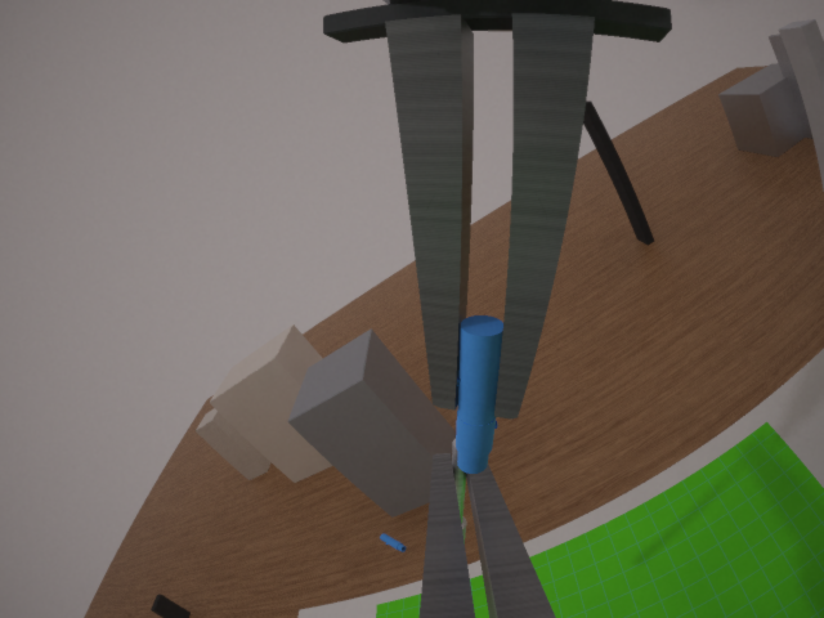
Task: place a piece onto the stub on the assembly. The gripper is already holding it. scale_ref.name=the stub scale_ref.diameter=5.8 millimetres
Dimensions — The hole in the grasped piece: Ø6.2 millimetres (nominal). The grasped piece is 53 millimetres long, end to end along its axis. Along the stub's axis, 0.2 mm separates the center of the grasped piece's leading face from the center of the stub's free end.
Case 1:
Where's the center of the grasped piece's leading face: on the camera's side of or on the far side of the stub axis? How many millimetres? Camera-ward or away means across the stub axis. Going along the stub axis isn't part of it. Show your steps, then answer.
Leading end at (472, 463), stub at (460, 442)
Gap along the axis ≈ 0.2 mm
Pushed straight on, it lands at (472, 463)
Its miss has a component of 20.2 px towards the camera
Scale that way ≈ 2.07 px/mm
Offset = 20.2 / 2.07 = 9.8 mm
Answer: 9.8 mm to the camera's side

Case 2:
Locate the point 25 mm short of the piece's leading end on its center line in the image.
(477, 407)

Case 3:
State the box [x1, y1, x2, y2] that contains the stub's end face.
[452, 437, 468, 448]

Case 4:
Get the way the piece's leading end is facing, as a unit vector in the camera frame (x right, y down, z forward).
[0.03, 0.90, 0.44]
